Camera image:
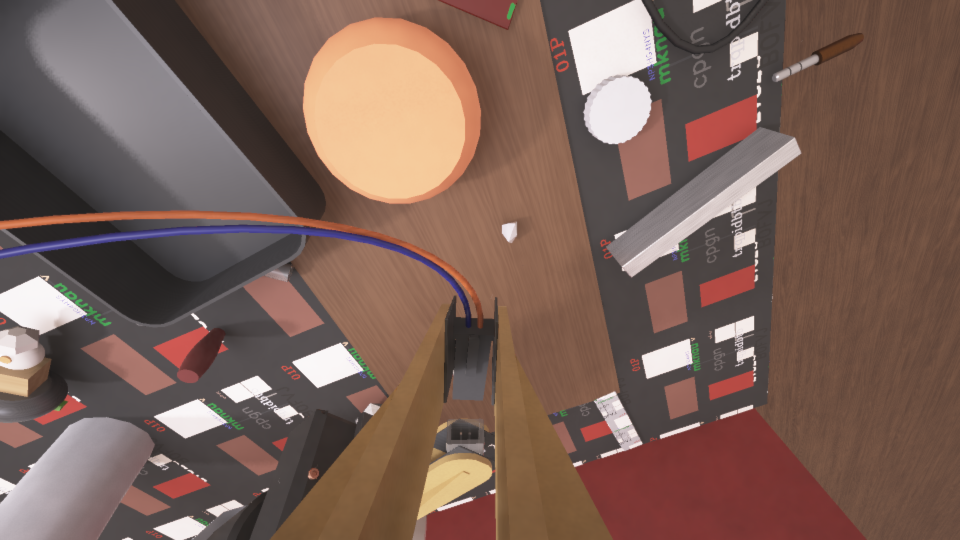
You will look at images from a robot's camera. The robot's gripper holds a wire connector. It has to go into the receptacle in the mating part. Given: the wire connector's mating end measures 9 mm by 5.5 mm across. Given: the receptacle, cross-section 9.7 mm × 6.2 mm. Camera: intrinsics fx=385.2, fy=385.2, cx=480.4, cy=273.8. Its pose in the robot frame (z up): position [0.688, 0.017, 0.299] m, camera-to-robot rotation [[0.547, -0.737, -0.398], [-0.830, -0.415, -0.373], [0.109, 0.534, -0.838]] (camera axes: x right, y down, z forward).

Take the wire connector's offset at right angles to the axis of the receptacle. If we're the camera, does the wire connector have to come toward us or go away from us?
away from us
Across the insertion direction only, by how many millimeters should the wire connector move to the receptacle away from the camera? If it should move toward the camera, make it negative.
+2 mm
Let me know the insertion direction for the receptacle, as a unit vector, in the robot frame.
[-0.85, -0.52, -0.09]
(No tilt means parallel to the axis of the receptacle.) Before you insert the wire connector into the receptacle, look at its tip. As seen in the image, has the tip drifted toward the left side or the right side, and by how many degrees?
The left side, 2 degrees
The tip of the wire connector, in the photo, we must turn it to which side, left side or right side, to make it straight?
right
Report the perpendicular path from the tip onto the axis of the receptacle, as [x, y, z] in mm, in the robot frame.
[0.1, 0.1, -1.9]
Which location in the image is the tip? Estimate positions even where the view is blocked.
(467, 392)
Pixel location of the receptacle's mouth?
(465, 431)
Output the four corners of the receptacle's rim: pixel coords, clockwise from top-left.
(451, 423), (479, 422), (480, 439), (451, 440)
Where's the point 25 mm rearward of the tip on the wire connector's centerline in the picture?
(473, 334)
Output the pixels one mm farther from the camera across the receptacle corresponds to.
2.7
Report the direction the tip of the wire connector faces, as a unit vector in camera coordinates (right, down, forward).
[-0.08, 0.79, 0.61]
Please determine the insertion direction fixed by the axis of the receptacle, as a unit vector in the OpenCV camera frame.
[-0.04, 0.79, 0.61]
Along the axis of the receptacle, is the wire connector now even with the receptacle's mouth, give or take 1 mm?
No
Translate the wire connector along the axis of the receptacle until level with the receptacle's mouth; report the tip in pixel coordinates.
(466, 436)
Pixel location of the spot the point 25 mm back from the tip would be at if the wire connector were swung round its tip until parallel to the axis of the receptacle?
(469, 334)
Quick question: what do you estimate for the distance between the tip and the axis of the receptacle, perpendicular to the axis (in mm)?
2 mm
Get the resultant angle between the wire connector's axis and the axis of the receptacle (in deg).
2 degrees
